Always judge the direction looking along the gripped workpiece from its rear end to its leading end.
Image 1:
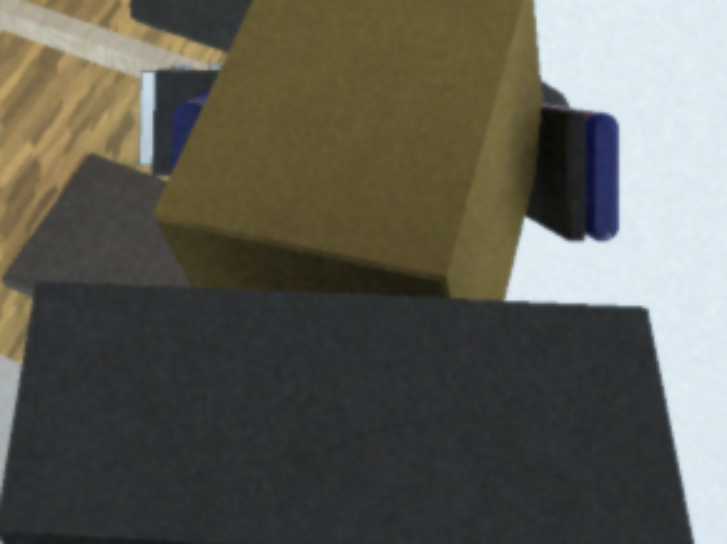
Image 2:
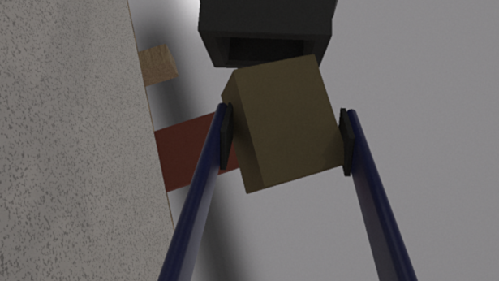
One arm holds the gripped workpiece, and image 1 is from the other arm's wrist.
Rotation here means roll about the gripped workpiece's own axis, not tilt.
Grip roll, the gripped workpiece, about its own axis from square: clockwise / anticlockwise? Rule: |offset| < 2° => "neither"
clockwise
